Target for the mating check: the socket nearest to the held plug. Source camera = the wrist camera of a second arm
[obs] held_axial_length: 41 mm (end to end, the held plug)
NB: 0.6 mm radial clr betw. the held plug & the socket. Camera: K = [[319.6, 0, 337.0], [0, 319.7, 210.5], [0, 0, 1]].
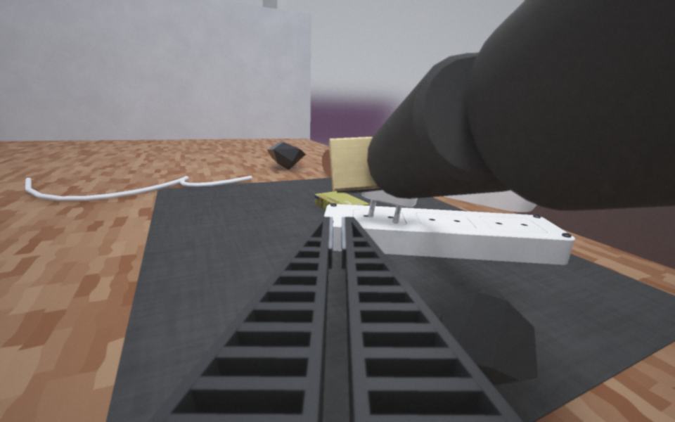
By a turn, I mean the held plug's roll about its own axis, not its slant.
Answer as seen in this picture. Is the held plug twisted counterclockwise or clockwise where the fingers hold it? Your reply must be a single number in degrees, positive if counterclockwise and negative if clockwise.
-26
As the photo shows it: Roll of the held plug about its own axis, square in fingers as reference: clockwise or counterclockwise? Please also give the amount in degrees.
26° clockwise
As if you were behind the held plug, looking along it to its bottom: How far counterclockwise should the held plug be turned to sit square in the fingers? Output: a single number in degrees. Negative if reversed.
26
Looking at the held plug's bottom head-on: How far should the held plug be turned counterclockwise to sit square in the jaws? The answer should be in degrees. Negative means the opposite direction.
-26
